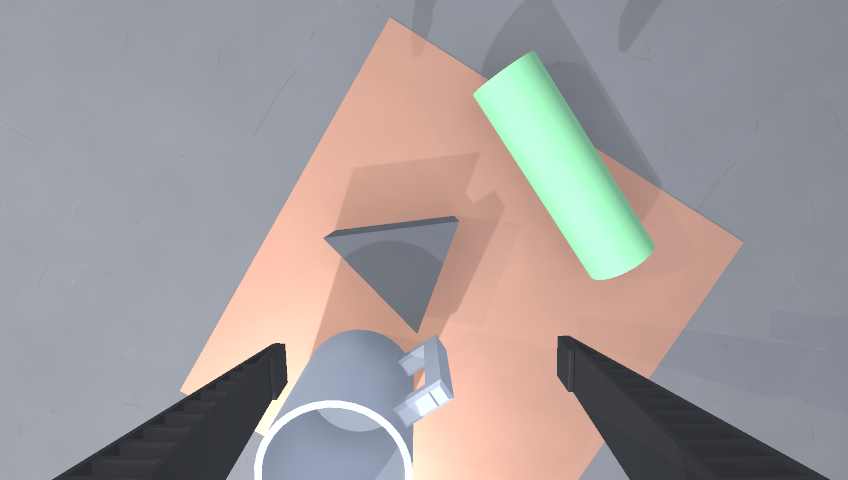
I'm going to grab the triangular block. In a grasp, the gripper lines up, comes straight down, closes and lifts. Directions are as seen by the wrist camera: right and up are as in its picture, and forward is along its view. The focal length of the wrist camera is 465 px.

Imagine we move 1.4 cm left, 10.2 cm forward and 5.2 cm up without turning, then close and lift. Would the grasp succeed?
Yes

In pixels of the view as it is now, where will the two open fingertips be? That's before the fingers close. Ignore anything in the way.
(314, 229) and (485, 225)

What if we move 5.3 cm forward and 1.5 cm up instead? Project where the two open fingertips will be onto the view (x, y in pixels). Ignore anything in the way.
(318, 303) and (526, 297)

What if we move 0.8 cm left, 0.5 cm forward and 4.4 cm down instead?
(271, 471) and (533, 464)

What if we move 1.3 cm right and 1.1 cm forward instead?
(327, 355) and (581, 348)

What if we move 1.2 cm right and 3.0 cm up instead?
(318, 284) and (588, 277)
